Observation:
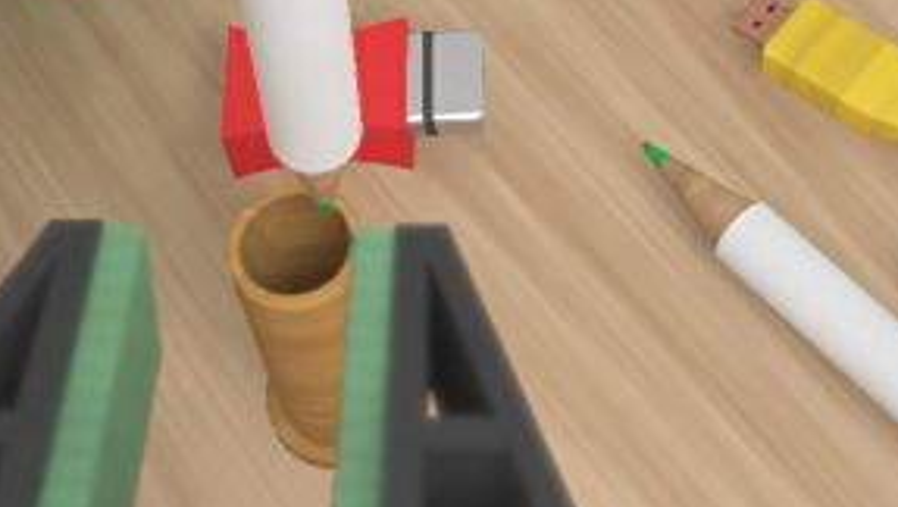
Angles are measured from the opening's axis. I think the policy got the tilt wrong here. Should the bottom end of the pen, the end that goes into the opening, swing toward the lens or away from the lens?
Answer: toward

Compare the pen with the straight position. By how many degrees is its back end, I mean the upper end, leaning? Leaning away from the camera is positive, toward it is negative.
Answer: -4.8°

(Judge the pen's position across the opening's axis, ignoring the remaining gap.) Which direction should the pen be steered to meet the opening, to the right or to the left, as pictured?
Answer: It should be steered to the left.

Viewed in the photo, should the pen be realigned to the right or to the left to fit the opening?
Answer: Left

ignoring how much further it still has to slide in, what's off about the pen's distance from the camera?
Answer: it's too far

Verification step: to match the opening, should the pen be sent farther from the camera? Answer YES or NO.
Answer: NO

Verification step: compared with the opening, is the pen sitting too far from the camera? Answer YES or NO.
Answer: YES

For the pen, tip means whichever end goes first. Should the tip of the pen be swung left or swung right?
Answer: It should be swung right.
